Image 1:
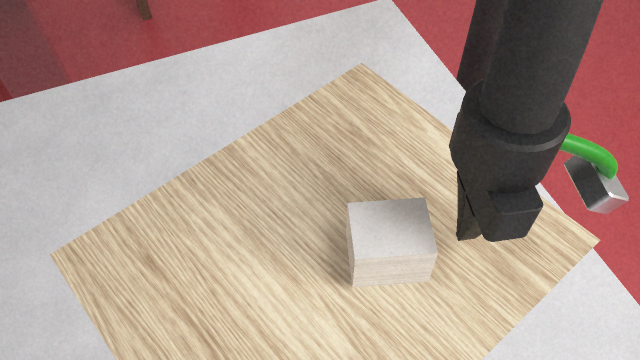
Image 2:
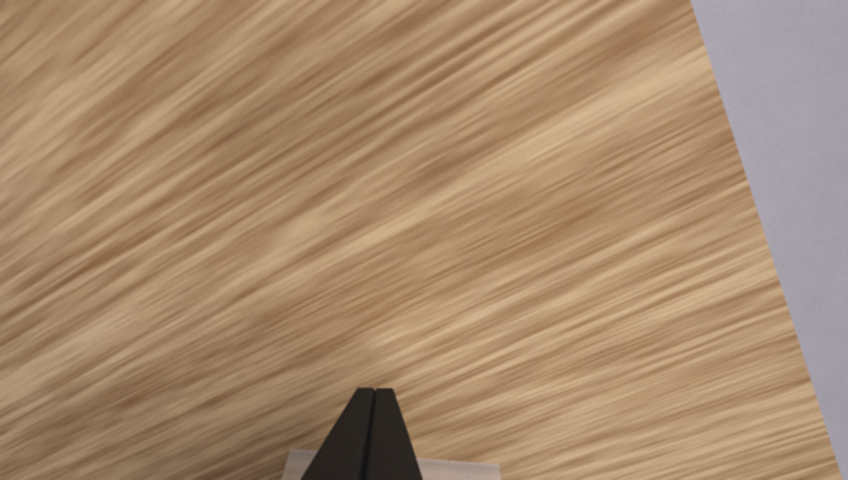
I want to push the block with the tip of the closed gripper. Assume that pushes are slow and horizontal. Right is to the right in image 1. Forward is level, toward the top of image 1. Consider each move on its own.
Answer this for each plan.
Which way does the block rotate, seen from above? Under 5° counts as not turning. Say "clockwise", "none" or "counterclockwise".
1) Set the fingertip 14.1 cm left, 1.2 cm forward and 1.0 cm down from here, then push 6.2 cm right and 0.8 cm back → clockwise
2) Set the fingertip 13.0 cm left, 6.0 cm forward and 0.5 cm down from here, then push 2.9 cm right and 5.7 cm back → counterclockwise
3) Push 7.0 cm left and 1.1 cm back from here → none
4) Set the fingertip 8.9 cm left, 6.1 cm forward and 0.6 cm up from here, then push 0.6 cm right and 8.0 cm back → counterclockwise
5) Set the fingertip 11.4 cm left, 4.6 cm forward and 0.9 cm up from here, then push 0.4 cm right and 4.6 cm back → counterclockwise
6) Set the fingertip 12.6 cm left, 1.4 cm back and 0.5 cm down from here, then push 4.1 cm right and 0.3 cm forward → none
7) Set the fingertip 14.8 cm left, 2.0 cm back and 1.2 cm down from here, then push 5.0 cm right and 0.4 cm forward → none
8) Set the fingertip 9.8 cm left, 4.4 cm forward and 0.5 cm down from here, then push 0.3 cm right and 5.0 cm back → counterclockwise
